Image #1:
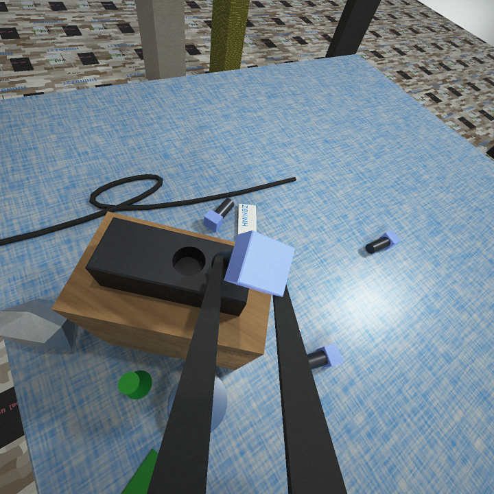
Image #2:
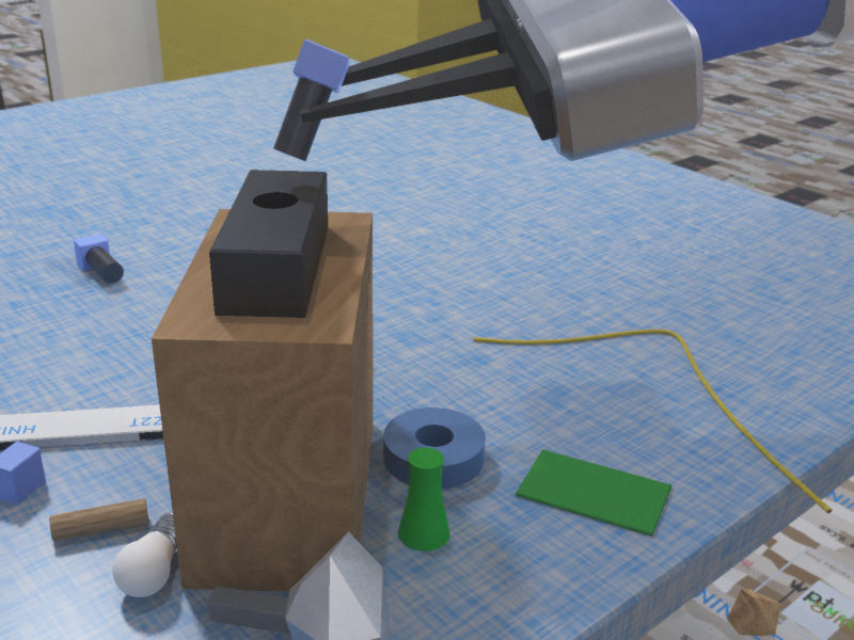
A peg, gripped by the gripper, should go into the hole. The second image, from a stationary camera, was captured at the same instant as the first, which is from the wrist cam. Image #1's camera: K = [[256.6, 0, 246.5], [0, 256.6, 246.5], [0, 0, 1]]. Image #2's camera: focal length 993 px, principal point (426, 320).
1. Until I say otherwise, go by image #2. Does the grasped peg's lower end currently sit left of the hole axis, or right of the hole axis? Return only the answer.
right
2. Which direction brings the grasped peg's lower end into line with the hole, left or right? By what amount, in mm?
left, 6.6 mm
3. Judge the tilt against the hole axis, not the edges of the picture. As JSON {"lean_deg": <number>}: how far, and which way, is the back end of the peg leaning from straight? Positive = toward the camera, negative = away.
{"lean_deg": -18}
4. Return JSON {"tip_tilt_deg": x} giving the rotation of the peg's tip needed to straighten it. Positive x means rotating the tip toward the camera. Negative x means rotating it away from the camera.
{"tip_tilt_deg": -18}
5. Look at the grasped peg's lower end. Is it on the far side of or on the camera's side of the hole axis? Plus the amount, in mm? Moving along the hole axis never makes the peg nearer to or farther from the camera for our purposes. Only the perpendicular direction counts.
far side, 19.4 mm
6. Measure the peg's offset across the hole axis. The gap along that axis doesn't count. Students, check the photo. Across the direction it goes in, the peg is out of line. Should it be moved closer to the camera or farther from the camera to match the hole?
Closer
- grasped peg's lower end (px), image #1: (224, 264)
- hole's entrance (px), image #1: (189, 260)
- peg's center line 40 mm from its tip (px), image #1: (260, 264)
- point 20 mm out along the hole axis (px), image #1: (188, 243)
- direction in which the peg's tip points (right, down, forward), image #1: [-0.43, 0.07, 0.90]
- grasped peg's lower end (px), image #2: (289, 155)
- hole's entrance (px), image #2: (275, 200)
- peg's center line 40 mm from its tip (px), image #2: (323, 64)
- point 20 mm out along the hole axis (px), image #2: (273, 153)
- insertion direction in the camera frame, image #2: [-0.02, 0.88, 0.47]
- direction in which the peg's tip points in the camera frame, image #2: [-0.37, 0.92, 0.12]
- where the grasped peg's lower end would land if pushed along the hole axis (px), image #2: (290, 183)
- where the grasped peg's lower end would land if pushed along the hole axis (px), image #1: (222, 274)
